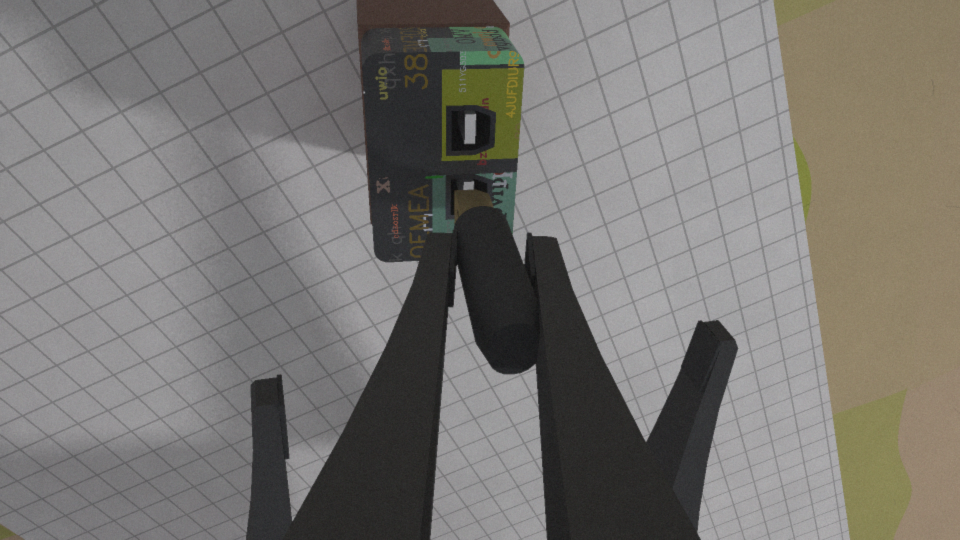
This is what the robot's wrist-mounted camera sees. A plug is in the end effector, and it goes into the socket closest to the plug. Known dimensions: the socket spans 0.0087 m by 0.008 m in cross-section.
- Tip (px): [471, 205]
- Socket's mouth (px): [469, 196]
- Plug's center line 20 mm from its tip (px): [486, 257]
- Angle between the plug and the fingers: 9.8°
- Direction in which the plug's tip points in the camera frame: [-0.15, -0.56, 0.82]
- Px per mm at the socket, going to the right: 4.6
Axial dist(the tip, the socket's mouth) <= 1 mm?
No
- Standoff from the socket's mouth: 4.0 mm
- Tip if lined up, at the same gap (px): [471, 205]
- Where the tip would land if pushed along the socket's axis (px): [468, 196]
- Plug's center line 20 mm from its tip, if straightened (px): [486, 256]
